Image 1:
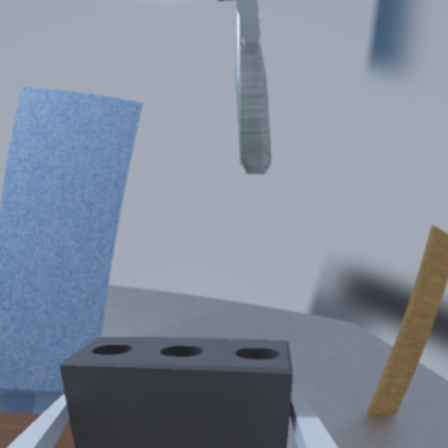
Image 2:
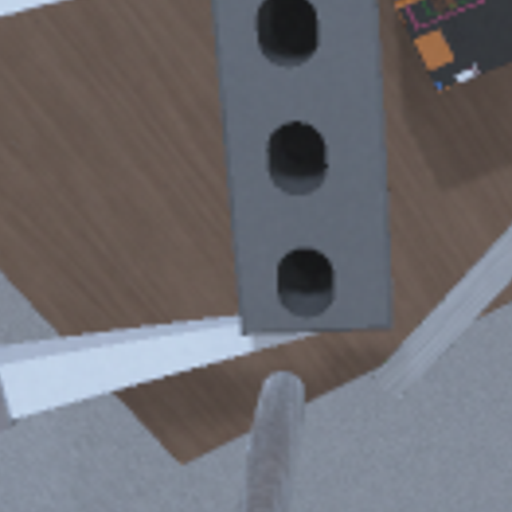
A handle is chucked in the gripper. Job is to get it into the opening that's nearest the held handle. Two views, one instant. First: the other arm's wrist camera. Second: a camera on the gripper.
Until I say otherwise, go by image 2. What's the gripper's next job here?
It's lined up and straight, so push it straight in.

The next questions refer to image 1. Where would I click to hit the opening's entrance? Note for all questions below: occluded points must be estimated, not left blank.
(257, 353)

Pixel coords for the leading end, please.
(256, 173)

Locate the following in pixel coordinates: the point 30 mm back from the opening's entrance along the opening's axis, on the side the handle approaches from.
(258, 270)

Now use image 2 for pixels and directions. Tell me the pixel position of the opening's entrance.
(305, 283)

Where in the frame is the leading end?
(285, 392)

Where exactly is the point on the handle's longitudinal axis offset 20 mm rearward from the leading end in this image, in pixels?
(275, 441)

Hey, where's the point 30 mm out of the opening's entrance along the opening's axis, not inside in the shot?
(296, 327)

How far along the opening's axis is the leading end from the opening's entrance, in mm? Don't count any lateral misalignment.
63.9 mm

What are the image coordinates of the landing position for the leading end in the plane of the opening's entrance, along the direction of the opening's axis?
(308, 282)

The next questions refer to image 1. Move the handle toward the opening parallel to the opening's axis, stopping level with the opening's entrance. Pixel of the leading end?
(257, 352)
